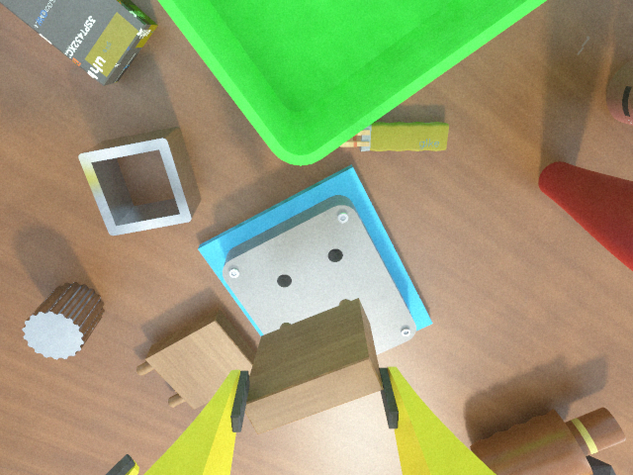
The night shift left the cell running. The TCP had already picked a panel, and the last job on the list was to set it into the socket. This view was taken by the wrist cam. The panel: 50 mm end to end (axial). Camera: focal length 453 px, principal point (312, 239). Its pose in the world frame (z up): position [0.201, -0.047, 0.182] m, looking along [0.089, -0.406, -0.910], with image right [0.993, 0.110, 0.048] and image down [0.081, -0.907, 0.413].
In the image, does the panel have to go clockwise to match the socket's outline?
No.

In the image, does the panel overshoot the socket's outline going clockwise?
Yes.

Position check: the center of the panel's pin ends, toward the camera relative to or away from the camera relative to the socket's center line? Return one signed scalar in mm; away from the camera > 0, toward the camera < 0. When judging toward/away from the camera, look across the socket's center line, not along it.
8

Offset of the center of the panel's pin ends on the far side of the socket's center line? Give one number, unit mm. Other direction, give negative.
8

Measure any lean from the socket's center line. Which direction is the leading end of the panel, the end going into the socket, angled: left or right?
right

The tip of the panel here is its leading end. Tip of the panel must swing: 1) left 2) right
1

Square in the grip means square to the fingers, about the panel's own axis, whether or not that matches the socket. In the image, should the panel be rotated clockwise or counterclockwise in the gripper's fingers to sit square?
clockwise

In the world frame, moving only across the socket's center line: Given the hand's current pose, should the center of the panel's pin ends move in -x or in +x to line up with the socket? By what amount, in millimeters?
-x, 2 mm

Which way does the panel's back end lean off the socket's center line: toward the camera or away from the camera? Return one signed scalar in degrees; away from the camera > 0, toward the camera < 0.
-9.5

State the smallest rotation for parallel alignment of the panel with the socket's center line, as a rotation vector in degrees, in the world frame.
[9, 5, 0]

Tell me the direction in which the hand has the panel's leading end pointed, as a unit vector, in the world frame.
[0.09, -0.15, -0.98]
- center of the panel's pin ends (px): (316, 316)
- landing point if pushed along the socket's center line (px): (312, 284)
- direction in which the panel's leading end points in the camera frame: [0.03, -0.26, 0.96]
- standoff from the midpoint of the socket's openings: 24 mm
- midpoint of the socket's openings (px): (309, 268)

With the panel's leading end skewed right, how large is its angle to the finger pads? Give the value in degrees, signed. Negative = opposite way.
2.3

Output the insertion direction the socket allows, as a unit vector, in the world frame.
[0.00, 0.00, -1.00]
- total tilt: 10.2°
